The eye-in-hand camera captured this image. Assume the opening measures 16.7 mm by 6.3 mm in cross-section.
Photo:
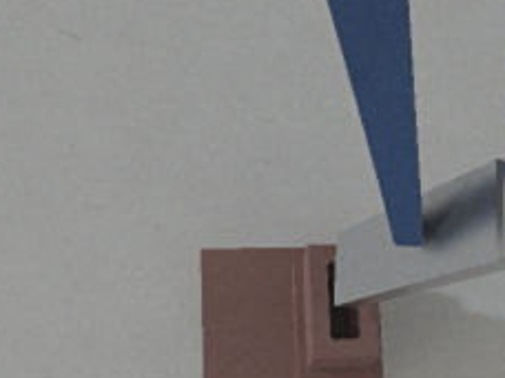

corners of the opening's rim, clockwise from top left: (326, 262), (356, 261), (361, 338), (330, 340)
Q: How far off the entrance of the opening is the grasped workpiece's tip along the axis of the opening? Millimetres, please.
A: Hard to tell when looking along the axis: about 0 to 13 mm. A side view would help.
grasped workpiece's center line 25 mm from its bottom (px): (406, 248)
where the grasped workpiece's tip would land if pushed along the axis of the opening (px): (343, 275)
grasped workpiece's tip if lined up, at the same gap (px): (345, 296)
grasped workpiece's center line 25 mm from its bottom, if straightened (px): (359, 240)
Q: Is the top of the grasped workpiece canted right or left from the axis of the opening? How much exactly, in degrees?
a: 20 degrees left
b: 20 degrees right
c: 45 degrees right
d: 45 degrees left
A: b
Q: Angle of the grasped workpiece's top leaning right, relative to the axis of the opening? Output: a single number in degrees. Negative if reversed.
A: +20
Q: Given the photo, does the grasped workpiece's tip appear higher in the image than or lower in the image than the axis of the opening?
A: higher
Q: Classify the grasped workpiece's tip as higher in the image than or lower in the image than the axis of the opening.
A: higher
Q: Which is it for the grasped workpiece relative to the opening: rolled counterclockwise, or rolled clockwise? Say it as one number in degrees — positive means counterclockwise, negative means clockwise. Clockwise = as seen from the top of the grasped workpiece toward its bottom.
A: -5
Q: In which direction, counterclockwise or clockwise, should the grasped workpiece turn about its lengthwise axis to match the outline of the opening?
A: counterclockwise
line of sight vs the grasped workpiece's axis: 28 degrees
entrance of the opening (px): (343, 300)
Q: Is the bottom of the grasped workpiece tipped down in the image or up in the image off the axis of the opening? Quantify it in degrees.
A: 1 degree up
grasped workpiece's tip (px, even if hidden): (345, 271)
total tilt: 20 degrees
